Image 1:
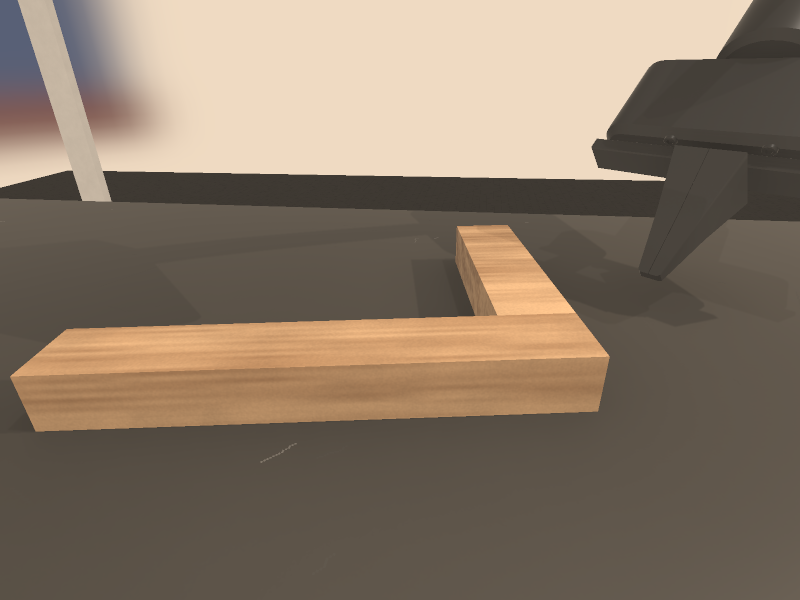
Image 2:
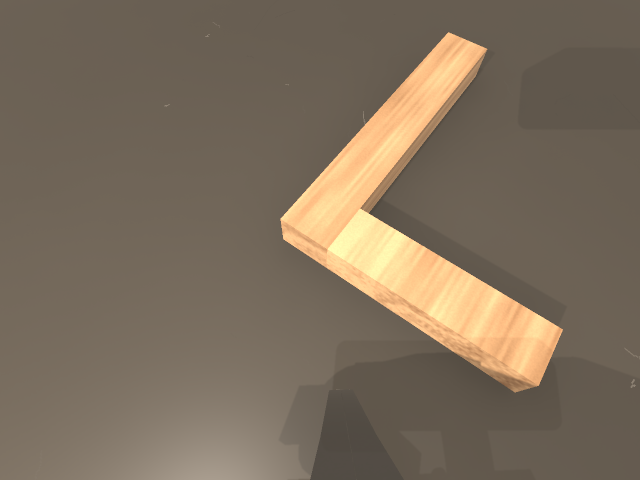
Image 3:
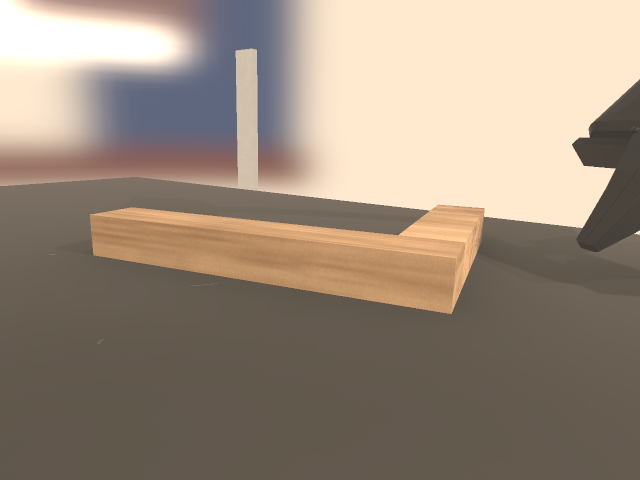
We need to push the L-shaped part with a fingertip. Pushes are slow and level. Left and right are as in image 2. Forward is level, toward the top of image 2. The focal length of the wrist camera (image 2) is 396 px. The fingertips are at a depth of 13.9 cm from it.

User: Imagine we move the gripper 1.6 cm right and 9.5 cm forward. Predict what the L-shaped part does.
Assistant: It slides, and turns clockwise by about 10° (seen from above).

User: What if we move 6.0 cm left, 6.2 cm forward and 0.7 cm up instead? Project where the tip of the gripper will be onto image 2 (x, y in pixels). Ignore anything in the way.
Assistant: (191, 229)

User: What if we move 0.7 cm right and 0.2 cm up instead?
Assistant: (359, 392)

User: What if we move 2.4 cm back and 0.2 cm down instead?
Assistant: (342, 472)

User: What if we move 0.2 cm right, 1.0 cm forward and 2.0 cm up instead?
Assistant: (349, 353)

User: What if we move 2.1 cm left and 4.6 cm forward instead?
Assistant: (285, 272)

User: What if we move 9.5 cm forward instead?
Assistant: (335, 176)

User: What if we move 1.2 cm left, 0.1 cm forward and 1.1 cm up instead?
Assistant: (307, 384)
